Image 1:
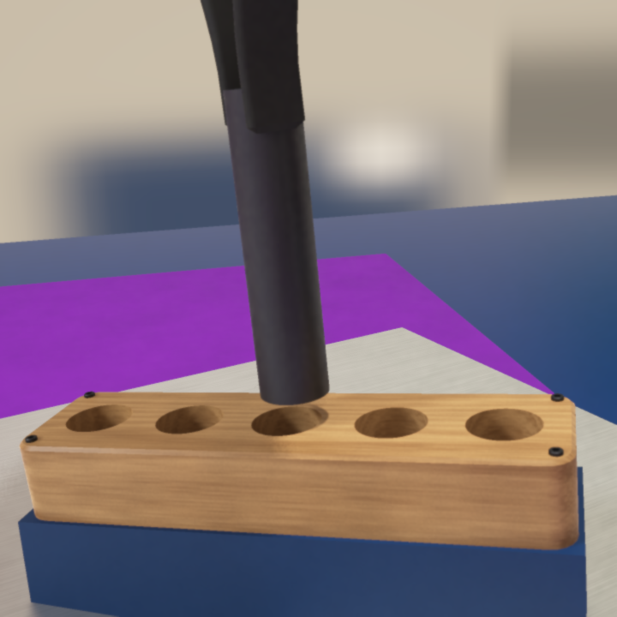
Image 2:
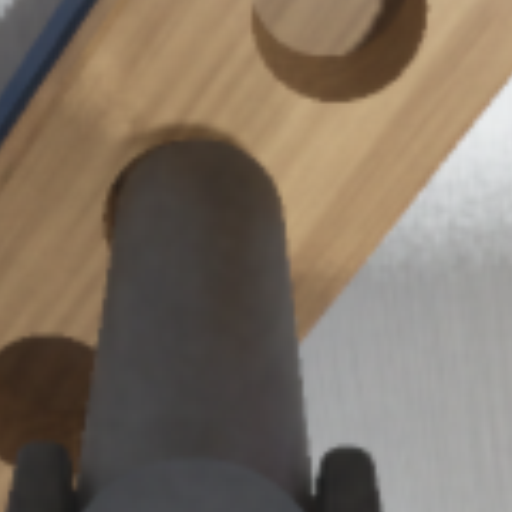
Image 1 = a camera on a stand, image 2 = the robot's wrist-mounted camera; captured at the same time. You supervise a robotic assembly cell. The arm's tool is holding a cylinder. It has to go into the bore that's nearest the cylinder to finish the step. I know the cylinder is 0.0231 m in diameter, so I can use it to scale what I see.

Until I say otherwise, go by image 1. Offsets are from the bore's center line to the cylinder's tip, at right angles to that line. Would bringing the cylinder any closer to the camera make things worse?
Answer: Yes

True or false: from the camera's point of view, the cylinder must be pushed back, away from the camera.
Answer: True

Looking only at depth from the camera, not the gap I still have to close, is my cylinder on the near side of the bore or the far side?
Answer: It's on the near side.

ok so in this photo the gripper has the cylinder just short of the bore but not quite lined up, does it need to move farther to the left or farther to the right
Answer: farther to the left
